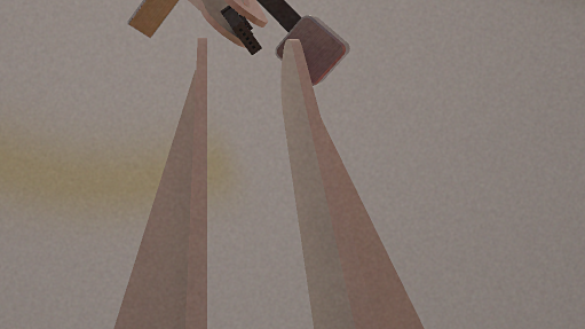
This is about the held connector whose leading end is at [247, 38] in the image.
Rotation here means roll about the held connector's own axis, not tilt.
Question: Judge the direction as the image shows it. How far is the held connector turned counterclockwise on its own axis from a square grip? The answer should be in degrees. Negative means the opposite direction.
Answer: -18
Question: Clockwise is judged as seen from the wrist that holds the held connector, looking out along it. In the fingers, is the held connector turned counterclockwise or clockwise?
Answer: Counterclockwise
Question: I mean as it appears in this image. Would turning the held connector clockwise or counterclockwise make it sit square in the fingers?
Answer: Counterclockwise
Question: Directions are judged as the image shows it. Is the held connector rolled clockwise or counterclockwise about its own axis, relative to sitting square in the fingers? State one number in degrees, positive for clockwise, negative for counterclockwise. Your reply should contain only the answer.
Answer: +18
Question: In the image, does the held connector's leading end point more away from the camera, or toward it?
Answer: Toward
